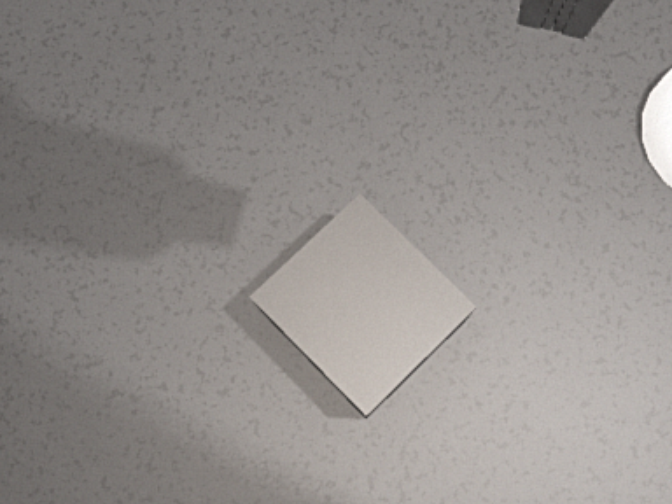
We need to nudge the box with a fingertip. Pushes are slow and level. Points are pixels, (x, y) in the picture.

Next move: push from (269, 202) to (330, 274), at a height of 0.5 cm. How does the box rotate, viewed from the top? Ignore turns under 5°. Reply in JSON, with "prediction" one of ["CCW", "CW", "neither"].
{"prediction": "neither"}
